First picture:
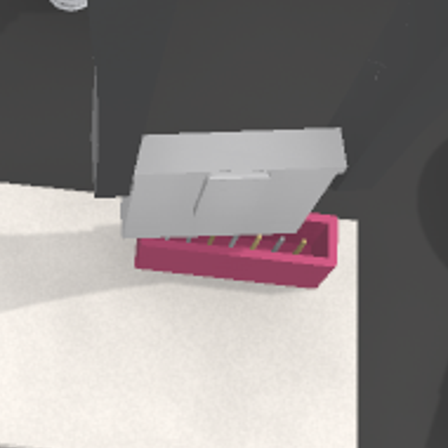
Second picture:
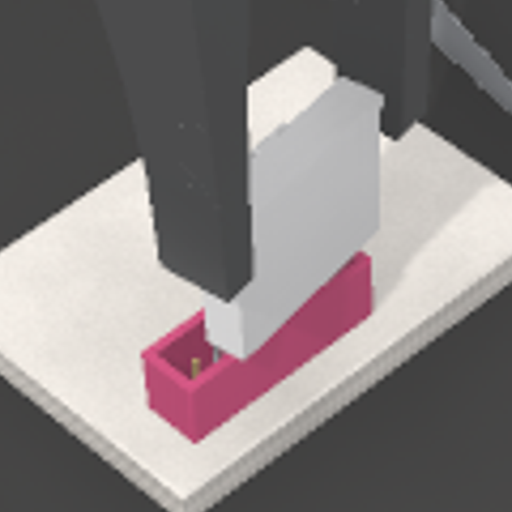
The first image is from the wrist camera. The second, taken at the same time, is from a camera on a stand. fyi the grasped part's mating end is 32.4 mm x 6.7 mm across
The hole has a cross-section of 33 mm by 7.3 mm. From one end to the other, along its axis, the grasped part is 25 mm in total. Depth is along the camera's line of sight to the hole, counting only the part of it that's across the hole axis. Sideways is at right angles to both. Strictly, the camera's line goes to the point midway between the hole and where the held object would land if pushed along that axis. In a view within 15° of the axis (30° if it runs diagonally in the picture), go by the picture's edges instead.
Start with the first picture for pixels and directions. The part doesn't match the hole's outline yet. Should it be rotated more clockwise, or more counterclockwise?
It should be rotated more clockwise.
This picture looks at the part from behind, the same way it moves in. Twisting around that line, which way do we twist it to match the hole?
Clockwise.
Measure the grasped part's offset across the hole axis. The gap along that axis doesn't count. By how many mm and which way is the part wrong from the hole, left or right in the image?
6 mm left
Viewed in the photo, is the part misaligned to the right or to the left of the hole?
Left
